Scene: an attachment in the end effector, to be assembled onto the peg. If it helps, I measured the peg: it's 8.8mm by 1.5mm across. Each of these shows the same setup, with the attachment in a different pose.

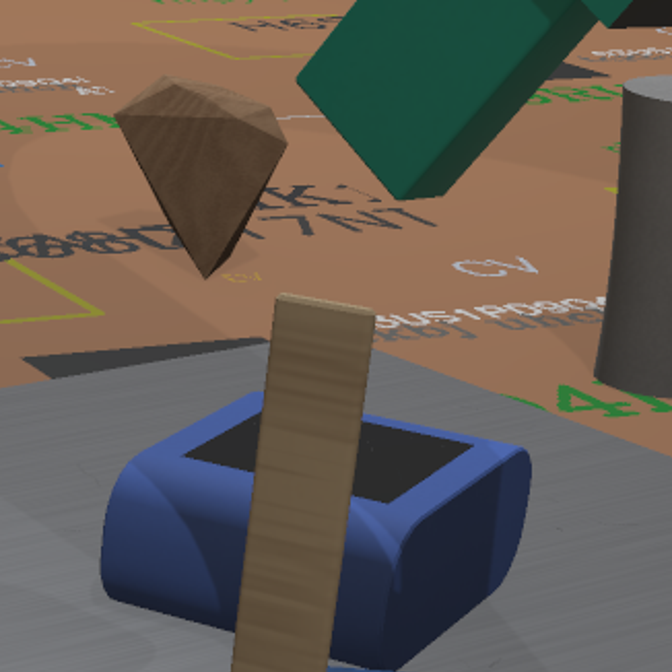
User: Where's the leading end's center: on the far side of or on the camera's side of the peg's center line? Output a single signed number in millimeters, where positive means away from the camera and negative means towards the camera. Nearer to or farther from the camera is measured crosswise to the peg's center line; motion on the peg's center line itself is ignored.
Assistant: 2.4
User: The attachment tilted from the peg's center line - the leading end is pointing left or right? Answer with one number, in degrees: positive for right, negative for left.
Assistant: -31
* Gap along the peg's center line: 13.1 mm

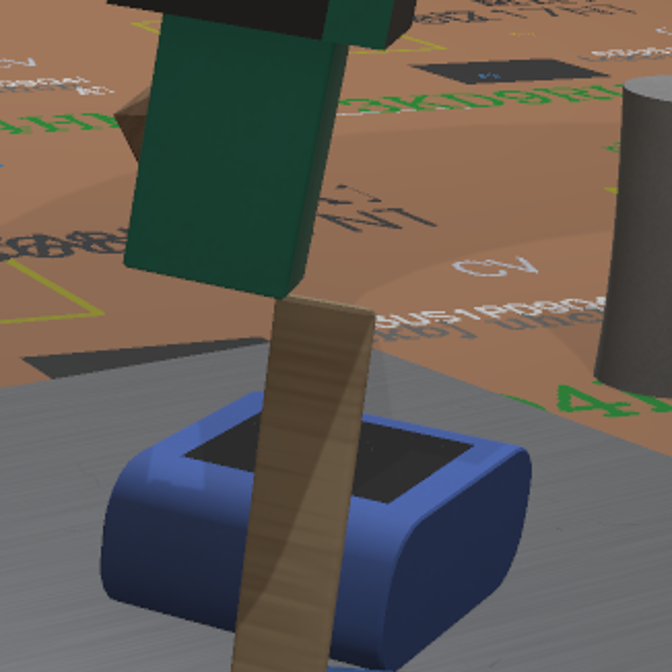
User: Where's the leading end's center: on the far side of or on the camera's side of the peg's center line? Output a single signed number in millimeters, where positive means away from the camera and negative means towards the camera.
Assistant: 3.4
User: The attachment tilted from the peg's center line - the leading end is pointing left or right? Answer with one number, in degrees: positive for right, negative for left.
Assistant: -4
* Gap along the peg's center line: 0.8 mm

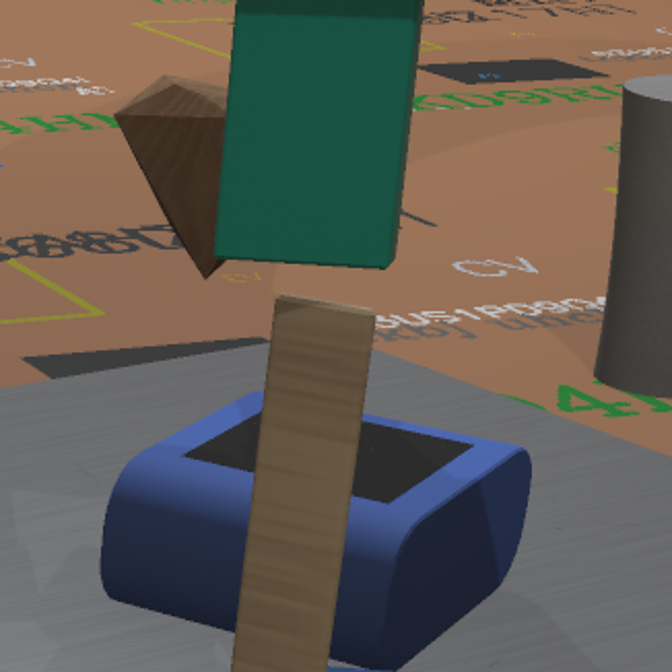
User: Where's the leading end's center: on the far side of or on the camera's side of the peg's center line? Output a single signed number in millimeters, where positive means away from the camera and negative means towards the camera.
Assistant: 0.5
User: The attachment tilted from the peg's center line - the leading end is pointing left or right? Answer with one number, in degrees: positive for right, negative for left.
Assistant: 1
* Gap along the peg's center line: 3.2 mm

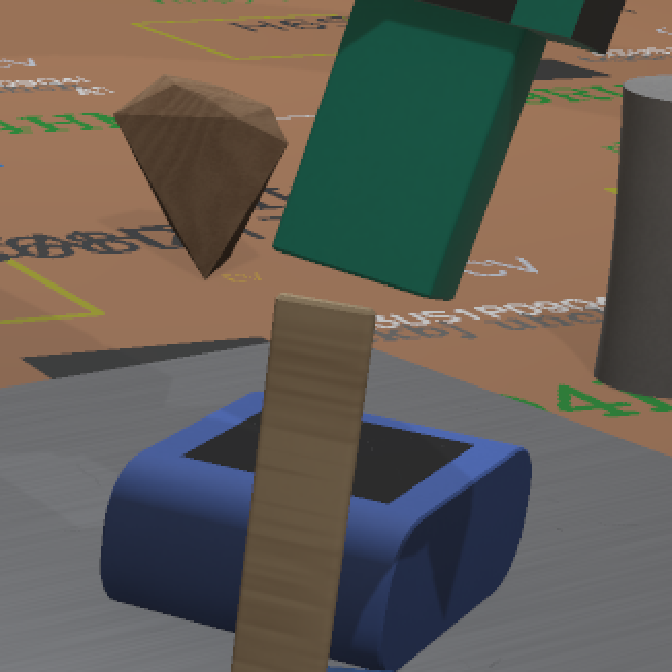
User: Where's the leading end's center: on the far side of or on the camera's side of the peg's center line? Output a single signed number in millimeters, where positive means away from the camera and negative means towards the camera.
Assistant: 0.8
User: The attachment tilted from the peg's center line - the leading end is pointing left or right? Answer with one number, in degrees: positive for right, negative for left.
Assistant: -12
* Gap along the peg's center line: 2.2 mm
